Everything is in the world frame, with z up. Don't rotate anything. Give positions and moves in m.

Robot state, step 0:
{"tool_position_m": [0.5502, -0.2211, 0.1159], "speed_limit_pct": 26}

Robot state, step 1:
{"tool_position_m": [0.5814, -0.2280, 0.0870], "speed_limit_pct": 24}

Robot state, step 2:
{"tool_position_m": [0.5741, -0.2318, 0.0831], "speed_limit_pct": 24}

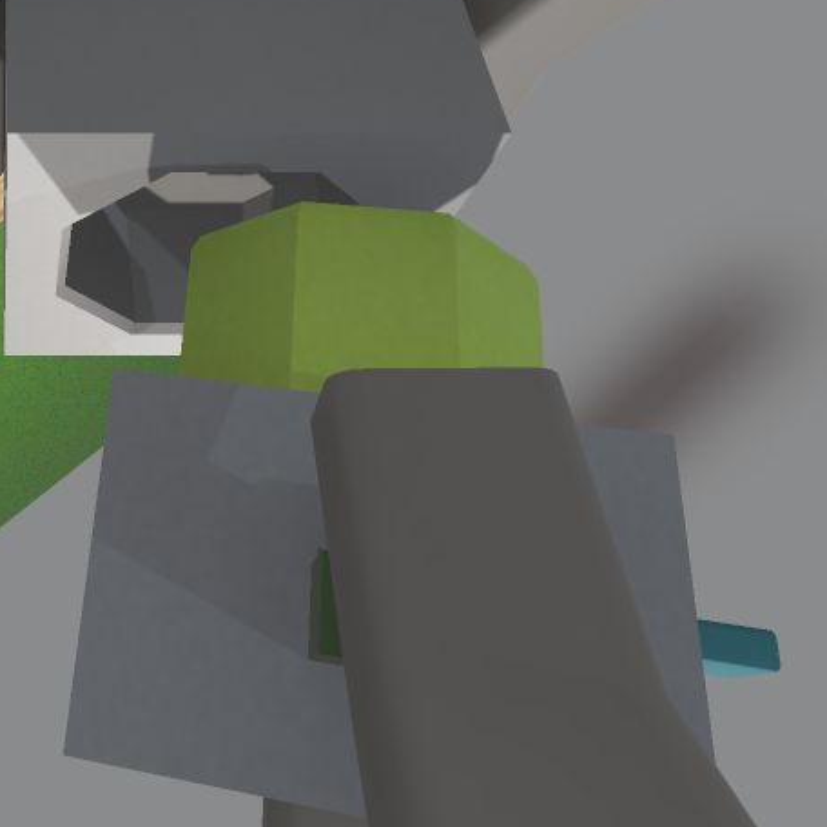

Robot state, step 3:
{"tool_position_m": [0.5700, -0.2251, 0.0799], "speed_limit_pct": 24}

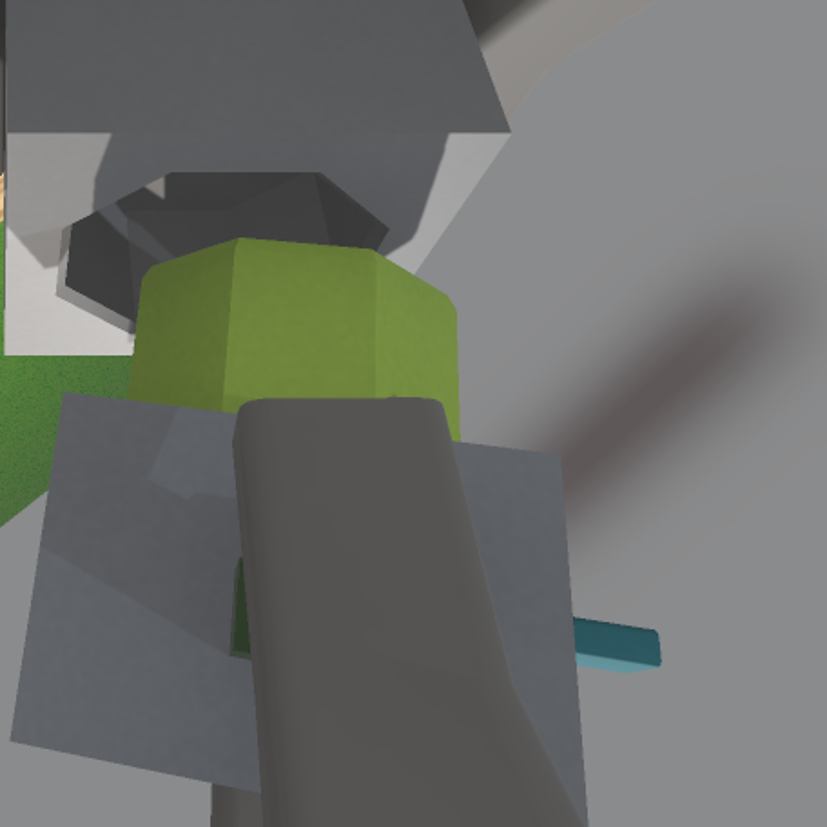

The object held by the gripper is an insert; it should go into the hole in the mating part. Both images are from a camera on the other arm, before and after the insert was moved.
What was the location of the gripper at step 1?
[0.5814, -0.2280, 0.0870]
